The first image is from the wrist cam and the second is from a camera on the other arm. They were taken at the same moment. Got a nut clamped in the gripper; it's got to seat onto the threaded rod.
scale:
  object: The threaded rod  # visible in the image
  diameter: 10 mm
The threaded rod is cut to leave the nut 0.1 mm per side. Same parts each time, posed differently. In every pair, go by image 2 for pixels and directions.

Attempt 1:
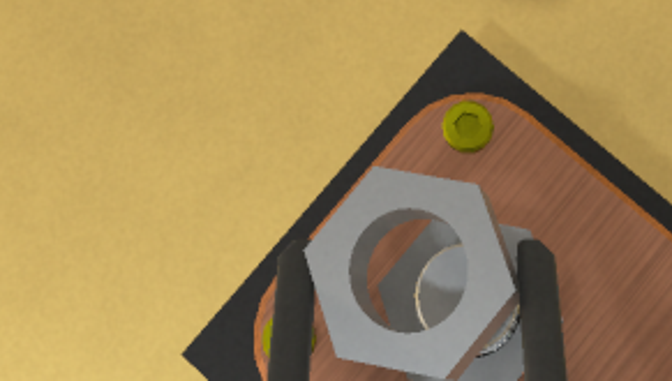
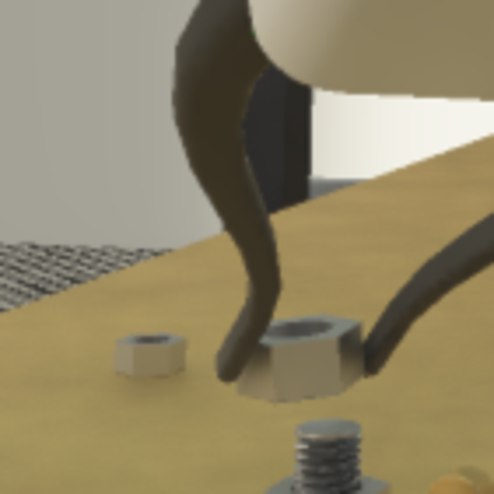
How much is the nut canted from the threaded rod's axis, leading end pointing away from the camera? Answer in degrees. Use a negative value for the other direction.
2

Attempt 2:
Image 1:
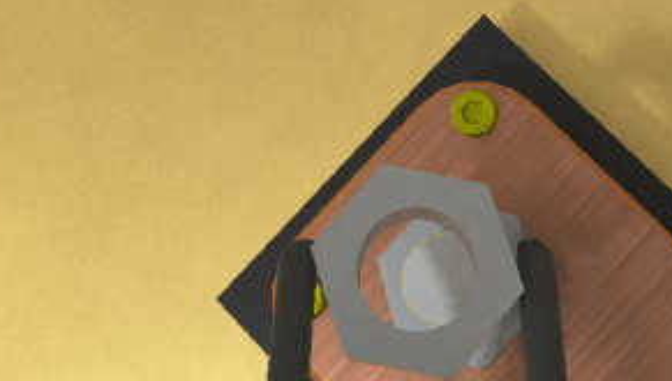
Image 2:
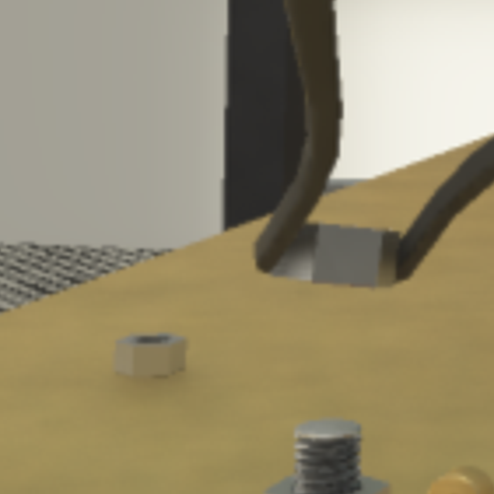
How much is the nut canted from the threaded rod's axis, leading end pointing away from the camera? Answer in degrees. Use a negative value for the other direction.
-8

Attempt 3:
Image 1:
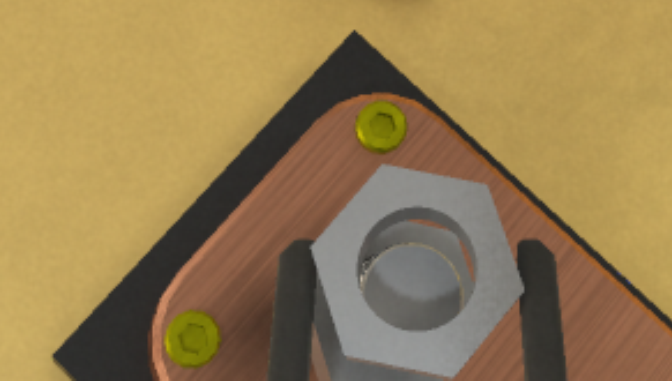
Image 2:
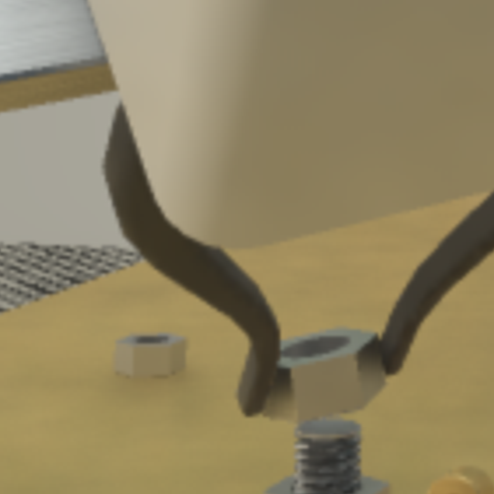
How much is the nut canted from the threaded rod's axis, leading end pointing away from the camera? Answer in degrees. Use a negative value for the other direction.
4
